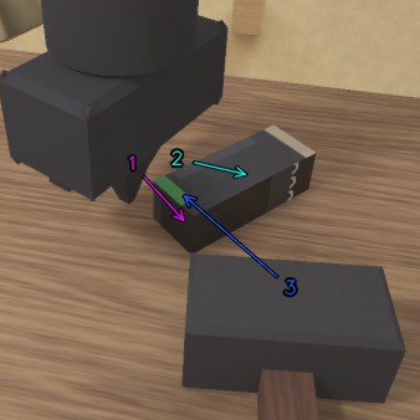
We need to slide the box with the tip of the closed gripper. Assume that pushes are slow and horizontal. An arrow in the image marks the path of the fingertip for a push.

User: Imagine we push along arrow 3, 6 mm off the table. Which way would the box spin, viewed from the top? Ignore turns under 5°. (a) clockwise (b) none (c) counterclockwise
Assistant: a
